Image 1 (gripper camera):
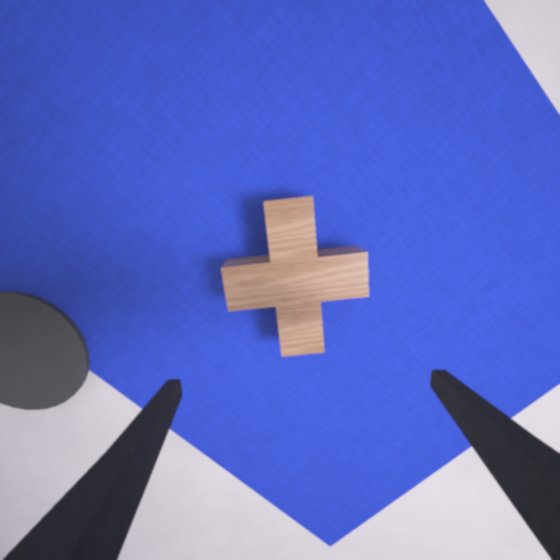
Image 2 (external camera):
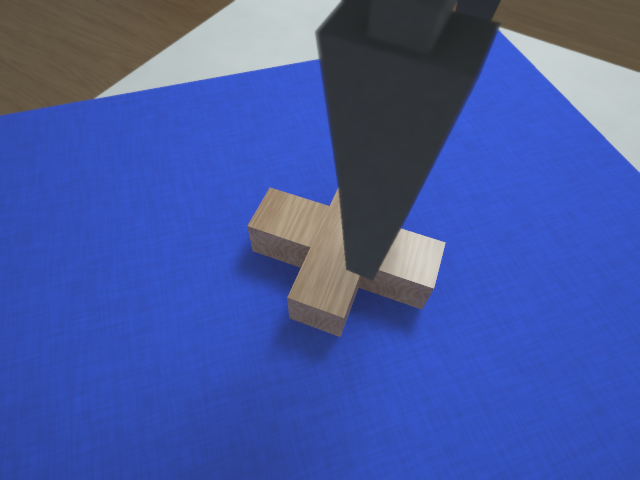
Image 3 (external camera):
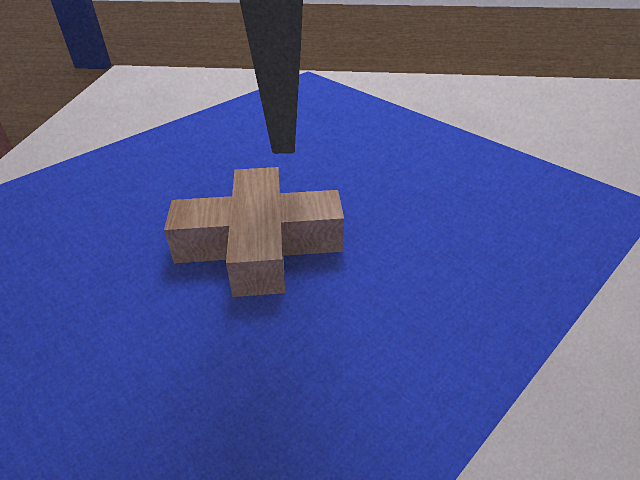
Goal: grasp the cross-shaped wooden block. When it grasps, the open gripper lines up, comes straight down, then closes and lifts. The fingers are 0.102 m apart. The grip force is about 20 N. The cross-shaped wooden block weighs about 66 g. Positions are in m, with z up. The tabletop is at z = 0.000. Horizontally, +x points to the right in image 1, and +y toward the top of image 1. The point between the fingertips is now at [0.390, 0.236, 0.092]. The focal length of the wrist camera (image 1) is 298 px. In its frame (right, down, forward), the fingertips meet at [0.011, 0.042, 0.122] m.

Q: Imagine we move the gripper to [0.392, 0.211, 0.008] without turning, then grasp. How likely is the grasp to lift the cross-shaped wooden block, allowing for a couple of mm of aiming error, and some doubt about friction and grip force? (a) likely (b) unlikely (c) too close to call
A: a

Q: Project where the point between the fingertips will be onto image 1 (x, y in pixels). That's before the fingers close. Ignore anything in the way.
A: [296, 341]

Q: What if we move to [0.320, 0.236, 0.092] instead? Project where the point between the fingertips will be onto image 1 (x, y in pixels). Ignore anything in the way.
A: [135, 383]

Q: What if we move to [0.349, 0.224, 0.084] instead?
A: [212, 395]

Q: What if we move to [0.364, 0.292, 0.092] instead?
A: [237, 245]

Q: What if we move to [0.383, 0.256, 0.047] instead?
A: [286, 298]
